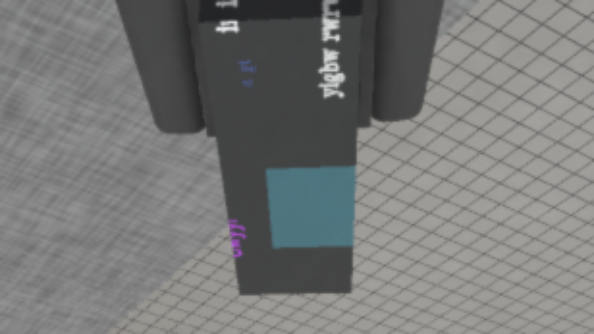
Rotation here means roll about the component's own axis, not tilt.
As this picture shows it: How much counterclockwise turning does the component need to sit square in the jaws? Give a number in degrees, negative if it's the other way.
2
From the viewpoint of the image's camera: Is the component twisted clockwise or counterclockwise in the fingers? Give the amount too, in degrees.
clockwise, 2°
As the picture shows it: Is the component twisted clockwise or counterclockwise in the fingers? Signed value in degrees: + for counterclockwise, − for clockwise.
-2
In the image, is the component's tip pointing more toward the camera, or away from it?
away
